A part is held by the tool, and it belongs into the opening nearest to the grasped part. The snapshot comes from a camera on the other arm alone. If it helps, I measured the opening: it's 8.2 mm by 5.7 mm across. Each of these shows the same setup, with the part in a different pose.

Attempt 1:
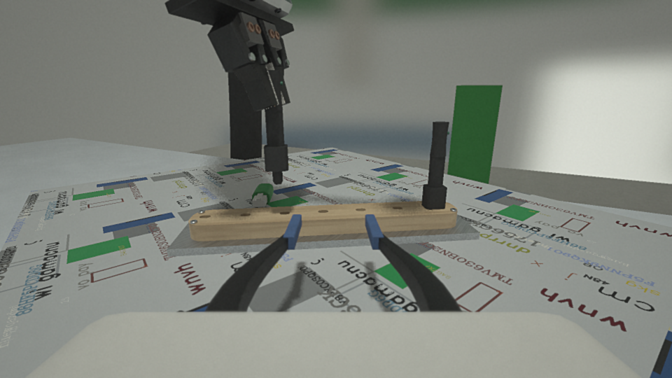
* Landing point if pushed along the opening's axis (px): (279, 216)
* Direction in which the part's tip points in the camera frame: [0.01, 0.96, 0.28]

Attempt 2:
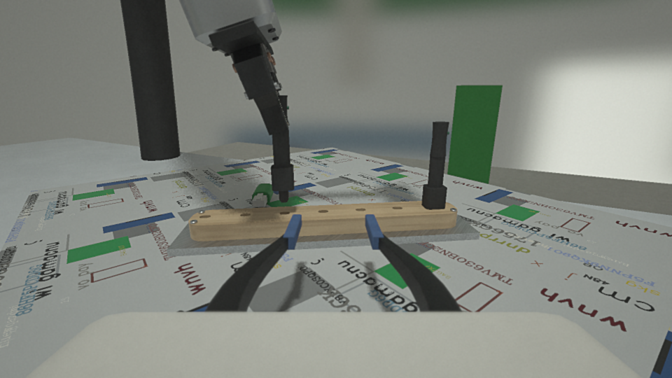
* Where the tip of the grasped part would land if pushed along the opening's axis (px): (284, 213)
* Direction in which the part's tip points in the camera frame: [0.01, 0.96, 0.29]

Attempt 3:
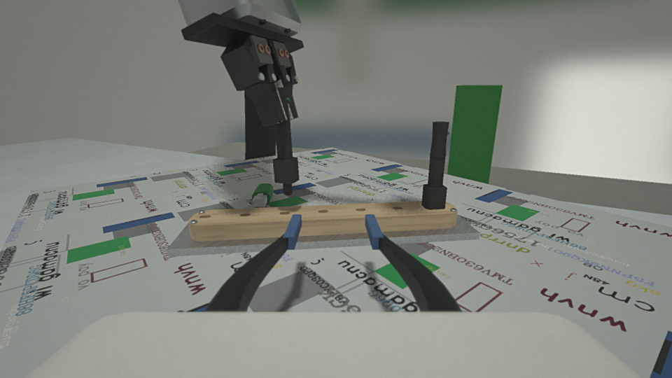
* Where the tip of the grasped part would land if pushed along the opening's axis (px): (289, 212)
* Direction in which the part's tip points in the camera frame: [0.04, 0.96, 0.27]

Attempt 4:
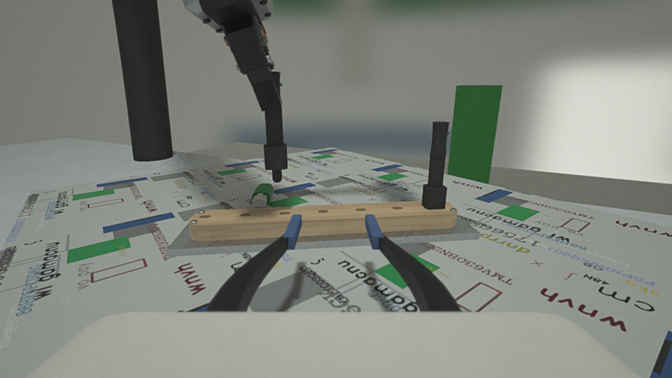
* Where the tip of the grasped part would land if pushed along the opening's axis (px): (279, 212)
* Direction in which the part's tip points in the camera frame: [0.01, 0.96, 0.27]

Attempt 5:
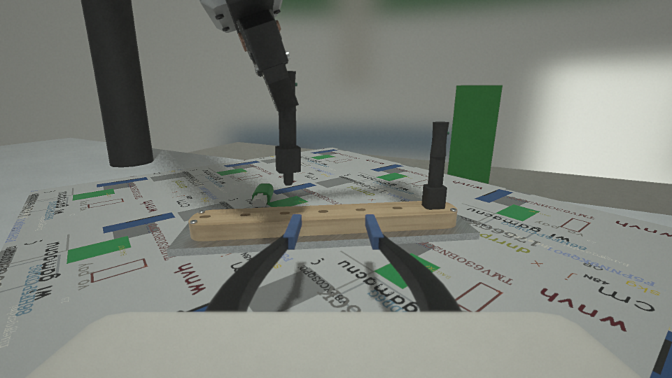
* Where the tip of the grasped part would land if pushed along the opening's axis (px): (290, 216)
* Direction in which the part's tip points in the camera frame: [-0.03, 0.95, 0.31]

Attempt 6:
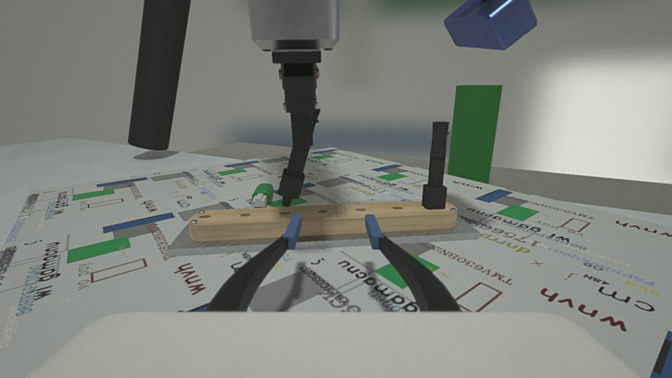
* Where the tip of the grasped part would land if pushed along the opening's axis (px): (285, 212)
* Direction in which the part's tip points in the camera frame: [-0.29, 0.88, 0.37]
